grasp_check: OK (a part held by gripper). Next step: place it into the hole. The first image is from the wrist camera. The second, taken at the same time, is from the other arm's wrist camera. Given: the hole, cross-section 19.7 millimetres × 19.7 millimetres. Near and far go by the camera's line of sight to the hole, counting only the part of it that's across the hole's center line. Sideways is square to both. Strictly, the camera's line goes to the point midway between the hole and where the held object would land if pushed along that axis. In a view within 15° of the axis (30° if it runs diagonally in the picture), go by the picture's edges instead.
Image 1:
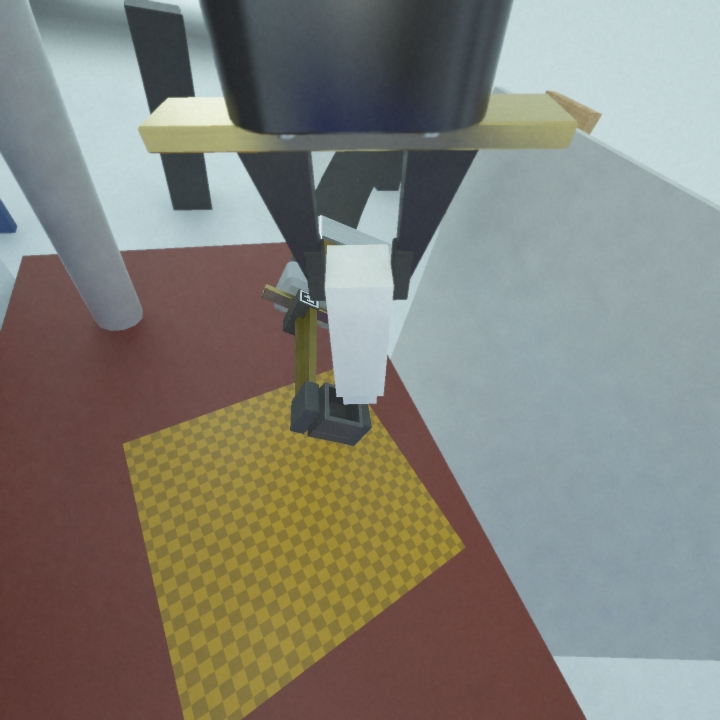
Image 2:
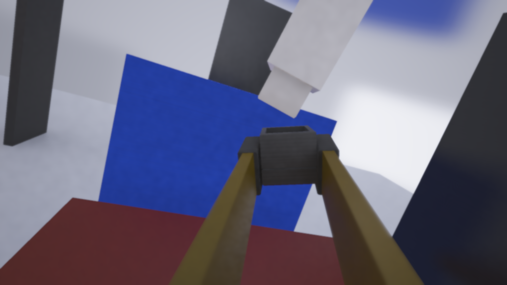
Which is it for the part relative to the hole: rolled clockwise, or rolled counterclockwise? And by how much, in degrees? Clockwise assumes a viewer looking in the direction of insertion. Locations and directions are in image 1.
2.6 degrees clockwise
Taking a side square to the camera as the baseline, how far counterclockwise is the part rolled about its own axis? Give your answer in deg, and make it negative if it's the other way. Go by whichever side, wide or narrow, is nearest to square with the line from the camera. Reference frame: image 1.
+1.0
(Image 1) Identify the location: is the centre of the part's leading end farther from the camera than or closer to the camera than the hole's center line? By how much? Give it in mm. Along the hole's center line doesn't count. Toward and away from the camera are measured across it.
6 mm farther
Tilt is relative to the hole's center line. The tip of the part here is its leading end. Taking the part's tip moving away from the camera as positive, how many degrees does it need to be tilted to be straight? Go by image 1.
-22.3°
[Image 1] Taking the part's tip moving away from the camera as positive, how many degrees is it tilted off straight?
22.3°
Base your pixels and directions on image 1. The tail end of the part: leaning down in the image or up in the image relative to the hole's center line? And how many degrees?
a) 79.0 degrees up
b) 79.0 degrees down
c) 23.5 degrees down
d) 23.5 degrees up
d
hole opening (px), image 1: (344, 404)
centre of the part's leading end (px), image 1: (359, 390)
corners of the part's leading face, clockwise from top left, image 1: (344, 378), (373, 378), (375, 403), (344, 404)
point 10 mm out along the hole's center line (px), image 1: (352, 395)
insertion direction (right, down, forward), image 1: [-0.52, 0.55, 0.65]
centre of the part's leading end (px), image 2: (276, 108)
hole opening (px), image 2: (286, 129)
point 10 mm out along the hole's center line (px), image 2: (285, 108)
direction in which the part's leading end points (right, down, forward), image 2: [-0.48, 0.86, 0.18]
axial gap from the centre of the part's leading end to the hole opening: 11 mm
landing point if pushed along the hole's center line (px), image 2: (277, 131)
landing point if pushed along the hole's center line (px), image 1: (350, 399)
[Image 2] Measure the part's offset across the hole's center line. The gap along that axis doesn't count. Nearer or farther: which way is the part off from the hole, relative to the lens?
Nearer
